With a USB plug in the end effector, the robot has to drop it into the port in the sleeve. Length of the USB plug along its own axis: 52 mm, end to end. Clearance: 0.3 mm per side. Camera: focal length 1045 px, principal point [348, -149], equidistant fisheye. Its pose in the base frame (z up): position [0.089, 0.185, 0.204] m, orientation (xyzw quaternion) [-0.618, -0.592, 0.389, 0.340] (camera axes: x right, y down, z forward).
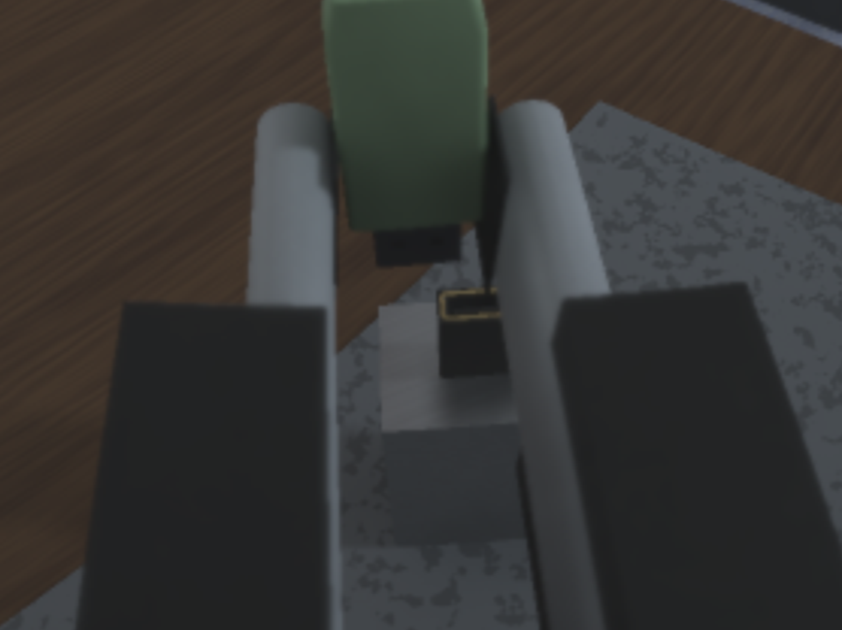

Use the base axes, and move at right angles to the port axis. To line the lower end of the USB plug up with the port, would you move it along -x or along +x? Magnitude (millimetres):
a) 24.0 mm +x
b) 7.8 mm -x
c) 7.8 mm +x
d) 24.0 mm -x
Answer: d
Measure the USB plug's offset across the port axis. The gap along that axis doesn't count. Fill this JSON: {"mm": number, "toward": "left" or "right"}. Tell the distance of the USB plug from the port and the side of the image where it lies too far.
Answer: {"mm": 9.6, "toward": "left"}
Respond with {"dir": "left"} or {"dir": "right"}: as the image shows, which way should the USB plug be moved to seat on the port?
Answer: {"dir": "right"}
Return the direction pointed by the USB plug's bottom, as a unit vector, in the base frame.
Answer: [-0.09, 0.00, -1.00]
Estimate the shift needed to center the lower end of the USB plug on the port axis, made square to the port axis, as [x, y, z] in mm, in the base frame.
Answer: [-24.0, 10.9, 0.0]
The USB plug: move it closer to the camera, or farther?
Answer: Farther
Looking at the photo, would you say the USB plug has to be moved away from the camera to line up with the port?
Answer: Yes
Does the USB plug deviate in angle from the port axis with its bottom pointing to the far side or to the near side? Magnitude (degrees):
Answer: Far side, 5 degrees
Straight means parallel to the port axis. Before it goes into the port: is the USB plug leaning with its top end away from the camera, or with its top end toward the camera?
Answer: toward
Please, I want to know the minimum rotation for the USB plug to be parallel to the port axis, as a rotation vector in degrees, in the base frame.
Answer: [0, -5, 0]
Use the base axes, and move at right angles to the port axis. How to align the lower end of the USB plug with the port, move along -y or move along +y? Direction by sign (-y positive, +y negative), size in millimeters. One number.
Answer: -10.9
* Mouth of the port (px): [478, 303]
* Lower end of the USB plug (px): [418, 253]
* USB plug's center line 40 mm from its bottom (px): [405, 55]
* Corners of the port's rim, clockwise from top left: [444, 295], [510, 290], [513, 311], [445, 316]
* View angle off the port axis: 37 degrees
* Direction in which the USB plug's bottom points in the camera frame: [0.08, 0.84, 0.54]
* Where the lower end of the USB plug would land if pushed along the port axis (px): [426, 413]
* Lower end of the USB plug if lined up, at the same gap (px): [479, 134]
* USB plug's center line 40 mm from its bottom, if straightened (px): [405, 35]
